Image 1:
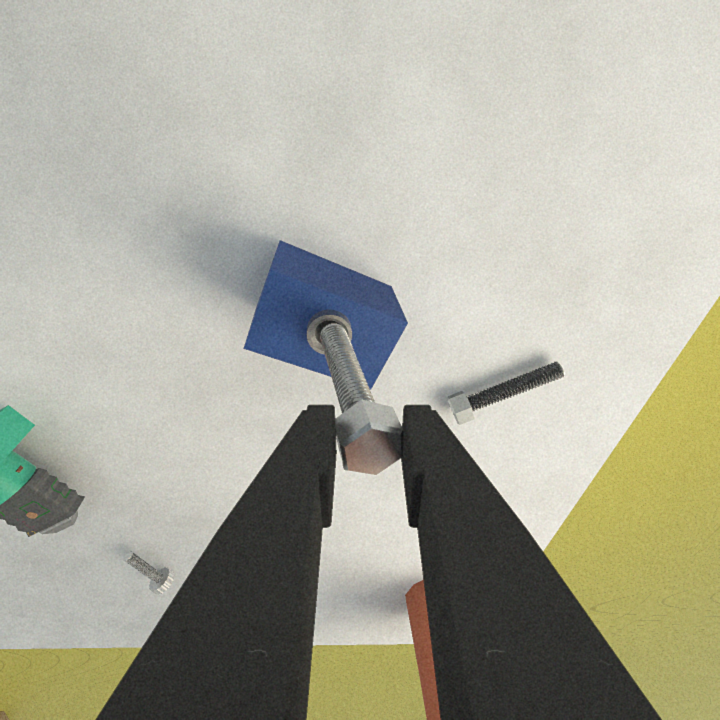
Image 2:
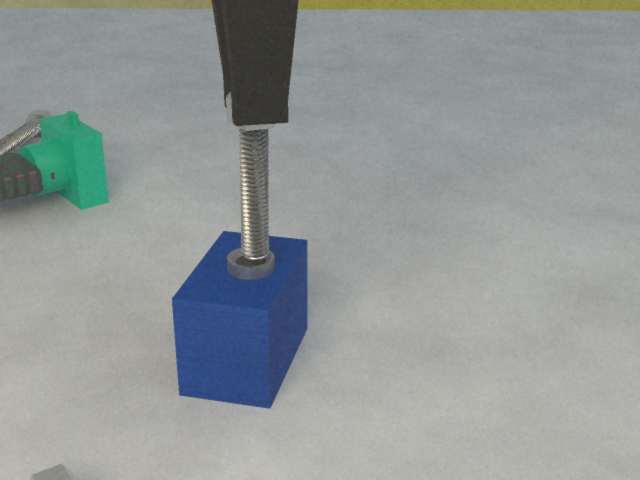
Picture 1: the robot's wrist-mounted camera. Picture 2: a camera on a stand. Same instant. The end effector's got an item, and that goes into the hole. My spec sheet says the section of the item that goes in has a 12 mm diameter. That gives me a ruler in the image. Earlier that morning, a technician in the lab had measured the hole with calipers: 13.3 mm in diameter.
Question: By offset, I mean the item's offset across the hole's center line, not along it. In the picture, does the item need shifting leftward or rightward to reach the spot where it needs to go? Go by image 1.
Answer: It needs shifting leftward.
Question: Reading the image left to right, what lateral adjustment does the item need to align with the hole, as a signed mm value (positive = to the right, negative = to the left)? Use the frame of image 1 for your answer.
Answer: -1.6 mm
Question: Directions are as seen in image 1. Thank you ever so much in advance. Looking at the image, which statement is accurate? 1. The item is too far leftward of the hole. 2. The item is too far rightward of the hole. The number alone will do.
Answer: 2
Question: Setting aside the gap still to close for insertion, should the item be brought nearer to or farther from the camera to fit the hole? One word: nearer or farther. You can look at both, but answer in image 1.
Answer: farther
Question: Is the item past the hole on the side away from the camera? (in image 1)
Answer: No
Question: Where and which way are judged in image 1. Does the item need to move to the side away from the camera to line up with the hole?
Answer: Yes
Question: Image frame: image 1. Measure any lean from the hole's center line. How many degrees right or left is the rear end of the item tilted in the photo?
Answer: 7.0° right.
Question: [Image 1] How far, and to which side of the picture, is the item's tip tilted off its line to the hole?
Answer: 7.0° to the left
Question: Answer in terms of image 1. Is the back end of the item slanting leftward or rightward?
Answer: It slants rightward.
